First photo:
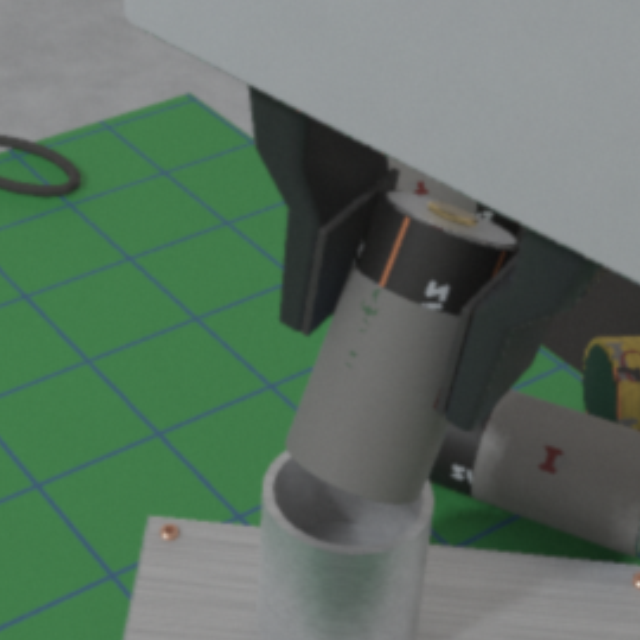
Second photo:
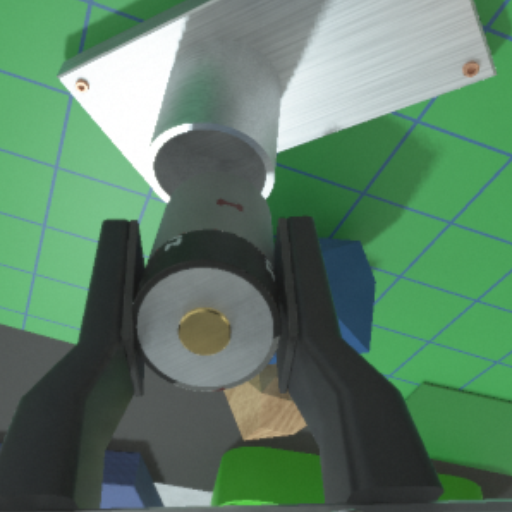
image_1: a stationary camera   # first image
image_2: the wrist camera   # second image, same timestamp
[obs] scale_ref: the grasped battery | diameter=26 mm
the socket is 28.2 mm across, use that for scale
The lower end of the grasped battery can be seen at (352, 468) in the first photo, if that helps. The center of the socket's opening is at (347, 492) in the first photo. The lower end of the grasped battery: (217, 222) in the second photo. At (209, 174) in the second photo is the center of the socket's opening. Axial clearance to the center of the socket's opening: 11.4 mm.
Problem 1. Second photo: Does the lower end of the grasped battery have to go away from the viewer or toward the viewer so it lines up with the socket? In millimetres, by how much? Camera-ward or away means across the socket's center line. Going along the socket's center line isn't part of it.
4.6 mm toward
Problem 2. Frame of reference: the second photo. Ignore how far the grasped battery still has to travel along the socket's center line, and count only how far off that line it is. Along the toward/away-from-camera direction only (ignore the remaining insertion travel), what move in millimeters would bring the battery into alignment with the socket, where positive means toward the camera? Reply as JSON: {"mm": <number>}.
{"mm": 4.6}
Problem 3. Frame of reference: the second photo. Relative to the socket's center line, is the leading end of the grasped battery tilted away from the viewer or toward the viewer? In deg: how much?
26 deg away
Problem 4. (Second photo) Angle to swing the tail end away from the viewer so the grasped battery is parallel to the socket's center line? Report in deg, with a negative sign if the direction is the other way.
26
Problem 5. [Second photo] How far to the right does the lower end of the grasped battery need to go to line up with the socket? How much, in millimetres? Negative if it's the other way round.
-3.9
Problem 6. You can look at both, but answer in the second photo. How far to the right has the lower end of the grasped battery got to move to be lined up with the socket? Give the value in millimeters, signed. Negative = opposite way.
-3.9
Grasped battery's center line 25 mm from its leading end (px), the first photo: (400, 345)
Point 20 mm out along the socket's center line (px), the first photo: (354, 411)
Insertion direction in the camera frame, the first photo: [0.02, 0.85, 0.53]
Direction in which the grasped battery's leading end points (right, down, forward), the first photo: [-0.31, 0.92, 0.23]
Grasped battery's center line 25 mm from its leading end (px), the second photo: (212, 267)
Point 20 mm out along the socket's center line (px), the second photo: (198, 234)
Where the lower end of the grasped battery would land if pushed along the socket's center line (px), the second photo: (222, 189)
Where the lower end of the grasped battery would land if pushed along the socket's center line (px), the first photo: (348, 515)
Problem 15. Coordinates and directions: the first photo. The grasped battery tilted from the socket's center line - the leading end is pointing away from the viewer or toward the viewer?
Toward
